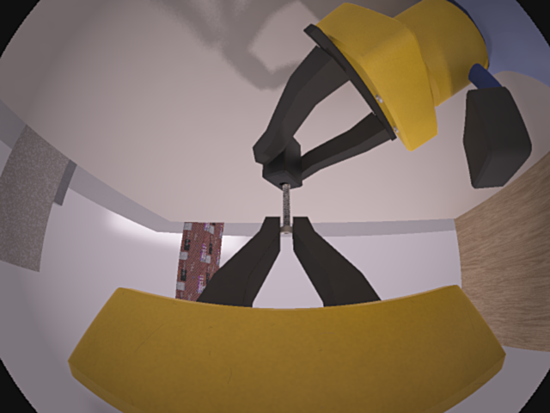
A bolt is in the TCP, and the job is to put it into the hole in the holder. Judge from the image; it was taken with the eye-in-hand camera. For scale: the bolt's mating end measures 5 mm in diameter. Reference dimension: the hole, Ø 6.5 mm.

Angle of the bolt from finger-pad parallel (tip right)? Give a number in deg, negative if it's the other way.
0
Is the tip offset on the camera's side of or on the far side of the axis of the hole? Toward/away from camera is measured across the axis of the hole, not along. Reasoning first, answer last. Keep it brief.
Tip at (286, 185), hole at (283, 184)
Gap along the axis ≈ 6.3 mm
Pushed straight in, it lands at (286, 177)
Its miss has a component of 7.6 px towards the camera
Scale that way ≈ 0.59 px/mm
Offset = 7.6 / 0.59 = 12.9 mm
Answer: camera's side
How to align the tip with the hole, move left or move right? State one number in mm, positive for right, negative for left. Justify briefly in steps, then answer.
Tip at (286, 185), hole at (283, 184)
Gap along the axis ≈ 6.3 mm
Pushed straight in, it lands at (286, 177)
Its miss has a component of 2.8 px right
Scale that way ≈ 1.38 px/mm
Offset = 2.8 / 1.38 = 2.0 mm
Answer: -2.0
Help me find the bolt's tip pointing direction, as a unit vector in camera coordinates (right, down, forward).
[0.01, -0.95, 0.30]
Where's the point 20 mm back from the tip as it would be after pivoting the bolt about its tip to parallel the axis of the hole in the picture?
(286, 213)
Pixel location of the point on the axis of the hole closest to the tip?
(283, 192)
